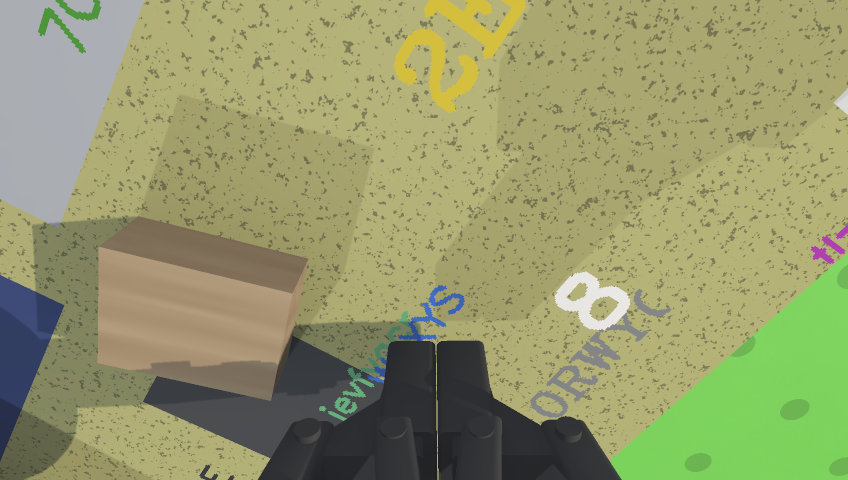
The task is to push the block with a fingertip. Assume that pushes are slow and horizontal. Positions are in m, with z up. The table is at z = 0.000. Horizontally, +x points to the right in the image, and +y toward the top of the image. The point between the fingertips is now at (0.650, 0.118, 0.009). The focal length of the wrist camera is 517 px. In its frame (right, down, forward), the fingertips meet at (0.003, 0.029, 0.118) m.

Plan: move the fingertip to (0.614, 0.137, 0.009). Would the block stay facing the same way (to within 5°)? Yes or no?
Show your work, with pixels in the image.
The push goes from (436, 368) to (267, 295).
In the image, it goes mostly left.
The center of mass is at (205, 309). Projected to the push's height, it's at (202, 313).
The push's line passes above the center of mass.
Pushing left, above the center of mass, turns it counterclockwise.
Answer: No
